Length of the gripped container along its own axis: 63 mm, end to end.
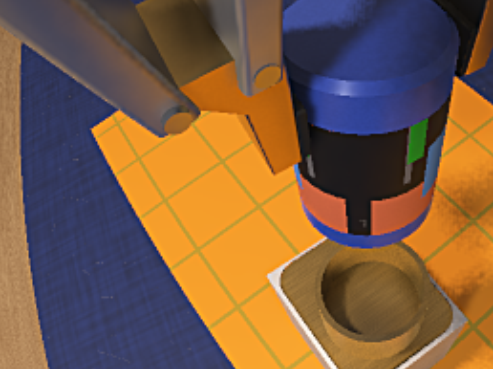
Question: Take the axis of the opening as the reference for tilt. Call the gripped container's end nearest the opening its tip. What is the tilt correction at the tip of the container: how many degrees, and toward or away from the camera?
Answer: 3° away from the camera
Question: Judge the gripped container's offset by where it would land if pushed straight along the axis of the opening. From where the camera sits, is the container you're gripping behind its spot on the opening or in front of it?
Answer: Behind
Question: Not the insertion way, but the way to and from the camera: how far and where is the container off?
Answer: 5.3 mm too far from the camera
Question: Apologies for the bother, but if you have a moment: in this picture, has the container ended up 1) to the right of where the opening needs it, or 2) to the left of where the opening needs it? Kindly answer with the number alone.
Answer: 2
